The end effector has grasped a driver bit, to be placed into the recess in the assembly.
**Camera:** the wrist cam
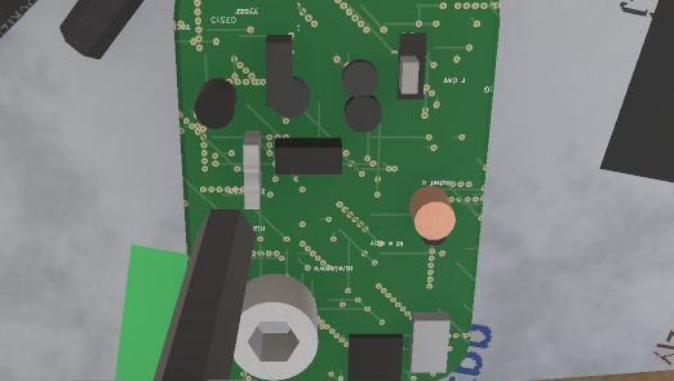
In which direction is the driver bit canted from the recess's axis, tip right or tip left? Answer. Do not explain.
Right
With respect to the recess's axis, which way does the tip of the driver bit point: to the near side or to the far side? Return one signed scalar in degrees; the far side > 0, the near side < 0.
-4
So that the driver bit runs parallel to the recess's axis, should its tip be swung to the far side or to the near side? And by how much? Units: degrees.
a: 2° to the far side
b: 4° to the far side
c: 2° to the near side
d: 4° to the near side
b
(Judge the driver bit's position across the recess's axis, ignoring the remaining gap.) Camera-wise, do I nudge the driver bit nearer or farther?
farther
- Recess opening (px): [273, 342]
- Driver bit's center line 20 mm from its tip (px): [209, 304]
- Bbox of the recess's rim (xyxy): [248, 321, 298, 361]
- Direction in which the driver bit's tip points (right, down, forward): [0.04, -0.51, 0.86]
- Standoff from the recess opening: 11 mm
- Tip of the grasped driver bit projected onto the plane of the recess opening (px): [232, 202]
